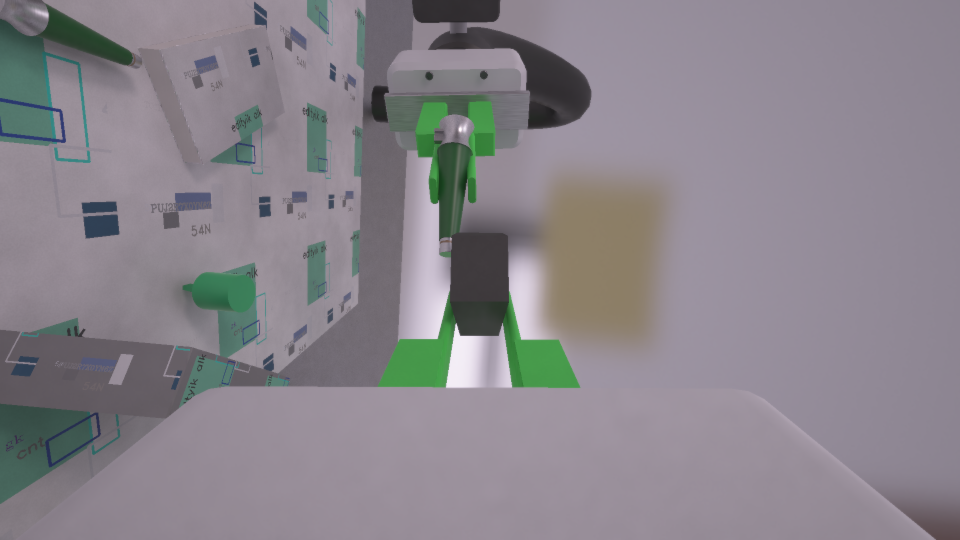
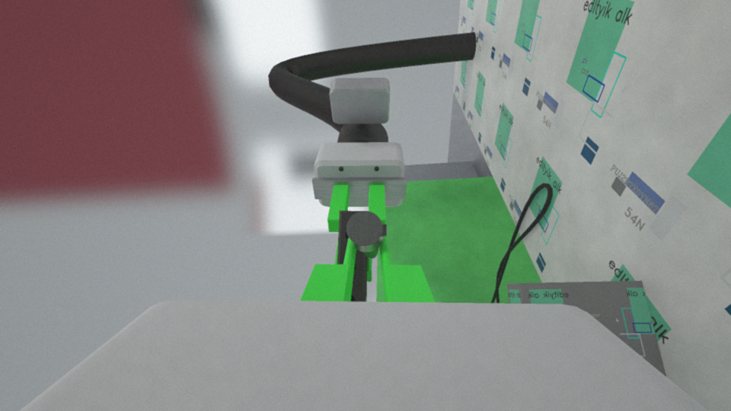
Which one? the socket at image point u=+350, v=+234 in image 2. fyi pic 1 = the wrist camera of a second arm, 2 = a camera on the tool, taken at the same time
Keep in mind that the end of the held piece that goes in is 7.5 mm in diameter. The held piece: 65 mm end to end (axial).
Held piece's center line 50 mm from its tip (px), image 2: (366, 235)
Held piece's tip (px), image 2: (371, 253)
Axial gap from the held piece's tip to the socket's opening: 2.7 mm
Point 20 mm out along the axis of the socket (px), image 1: (481, 203)
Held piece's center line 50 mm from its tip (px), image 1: (454, 154)
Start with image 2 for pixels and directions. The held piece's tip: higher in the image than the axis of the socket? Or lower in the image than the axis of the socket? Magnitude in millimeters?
Lower, 13.4 mm
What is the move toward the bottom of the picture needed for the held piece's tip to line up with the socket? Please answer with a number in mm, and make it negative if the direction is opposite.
-13.4
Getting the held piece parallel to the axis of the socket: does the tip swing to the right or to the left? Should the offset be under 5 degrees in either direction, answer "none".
none
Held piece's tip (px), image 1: (447, 254)
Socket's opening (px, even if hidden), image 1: (481, 249)
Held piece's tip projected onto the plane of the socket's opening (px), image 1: (447, 260)
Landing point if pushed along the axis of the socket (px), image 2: (371, 254)
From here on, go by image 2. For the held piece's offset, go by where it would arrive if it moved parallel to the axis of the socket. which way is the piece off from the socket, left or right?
right
